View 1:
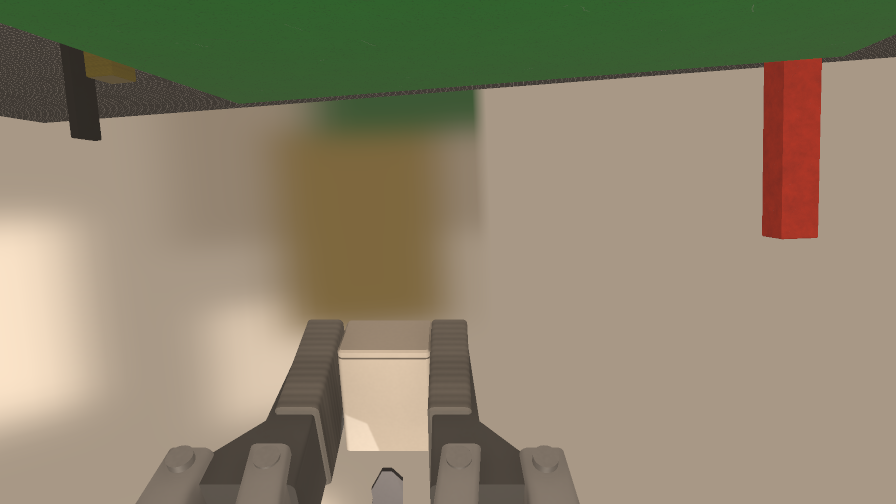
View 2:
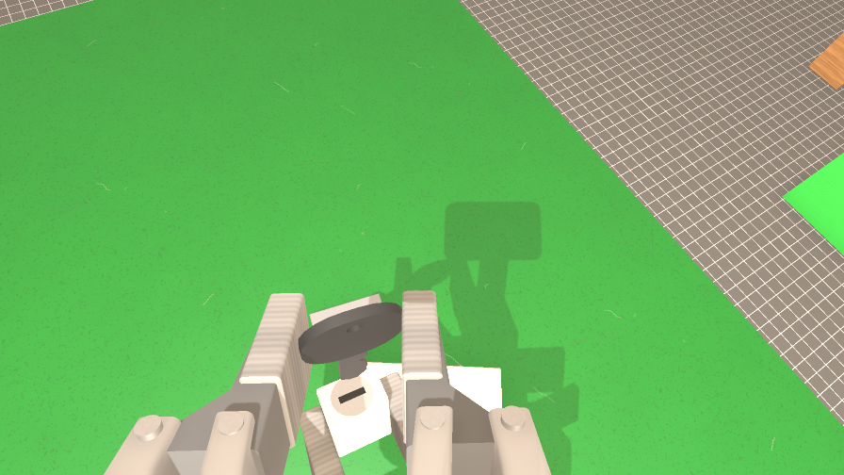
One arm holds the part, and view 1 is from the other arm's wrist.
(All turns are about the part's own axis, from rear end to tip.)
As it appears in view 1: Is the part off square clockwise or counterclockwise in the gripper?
Clockwise
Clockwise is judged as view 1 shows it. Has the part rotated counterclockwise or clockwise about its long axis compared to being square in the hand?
Clockwise
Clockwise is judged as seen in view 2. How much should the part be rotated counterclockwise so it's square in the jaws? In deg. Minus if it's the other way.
-20
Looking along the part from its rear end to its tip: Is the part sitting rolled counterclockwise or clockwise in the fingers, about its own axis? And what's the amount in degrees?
20 degrees counterclockwise
